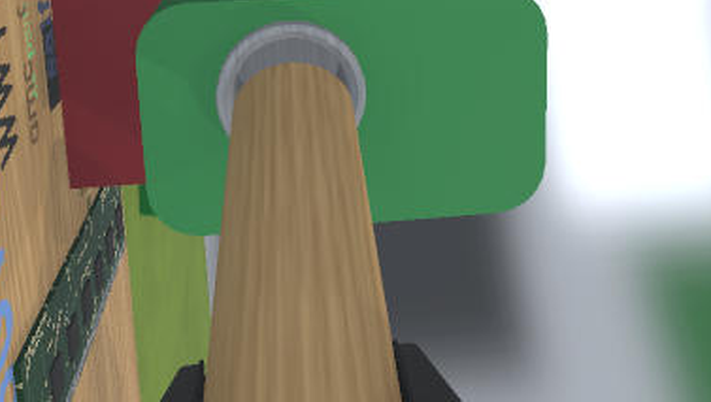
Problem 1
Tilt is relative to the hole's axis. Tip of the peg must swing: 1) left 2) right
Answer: 1

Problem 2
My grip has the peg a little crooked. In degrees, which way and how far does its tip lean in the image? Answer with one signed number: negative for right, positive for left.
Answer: -2.0°

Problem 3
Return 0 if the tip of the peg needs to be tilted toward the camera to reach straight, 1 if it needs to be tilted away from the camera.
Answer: 1

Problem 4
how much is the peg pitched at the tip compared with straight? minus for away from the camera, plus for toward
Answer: +14.3°

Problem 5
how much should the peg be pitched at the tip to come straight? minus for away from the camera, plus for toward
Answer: -14.3°
